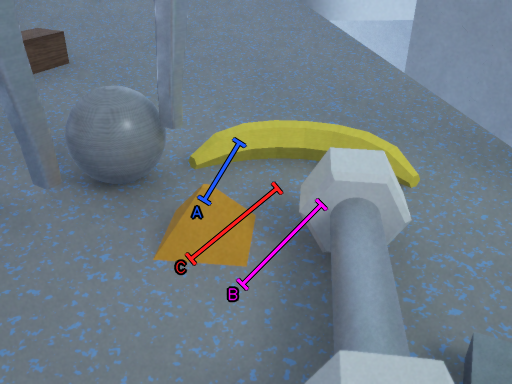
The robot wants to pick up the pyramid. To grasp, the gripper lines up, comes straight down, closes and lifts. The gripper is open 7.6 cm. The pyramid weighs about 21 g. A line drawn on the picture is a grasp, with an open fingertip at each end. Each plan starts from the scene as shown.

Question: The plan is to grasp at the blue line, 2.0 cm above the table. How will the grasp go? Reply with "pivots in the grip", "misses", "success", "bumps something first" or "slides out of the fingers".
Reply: bumps something first

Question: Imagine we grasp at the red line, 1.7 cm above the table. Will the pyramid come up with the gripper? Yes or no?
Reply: No
